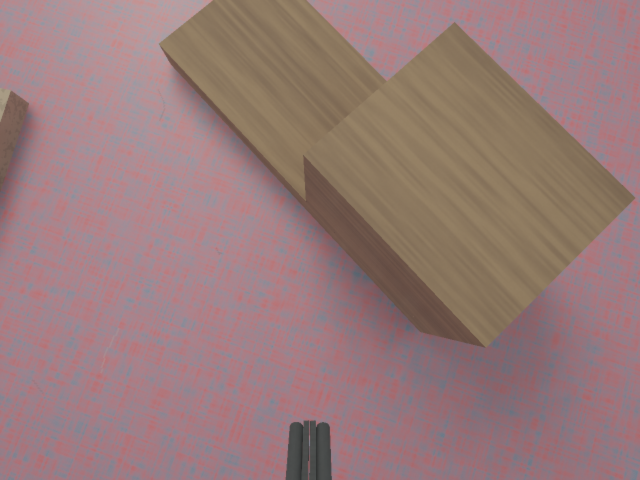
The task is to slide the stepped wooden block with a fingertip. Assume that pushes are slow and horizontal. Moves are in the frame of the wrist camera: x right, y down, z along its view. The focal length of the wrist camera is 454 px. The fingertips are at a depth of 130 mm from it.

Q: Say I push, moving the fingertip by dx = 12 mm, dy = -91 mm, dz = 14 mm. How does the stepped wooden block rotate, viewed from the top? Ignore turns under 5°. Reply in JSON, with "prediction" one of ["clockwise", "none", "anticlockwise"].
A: {"prediction": "clockwise"}

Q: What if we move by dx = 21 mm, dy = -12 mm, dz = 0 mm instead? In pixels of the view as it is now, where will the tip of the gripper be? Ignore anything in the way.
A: (383, 390)

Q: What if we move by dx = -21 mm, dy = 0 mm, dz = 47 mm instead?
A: (258, 381)
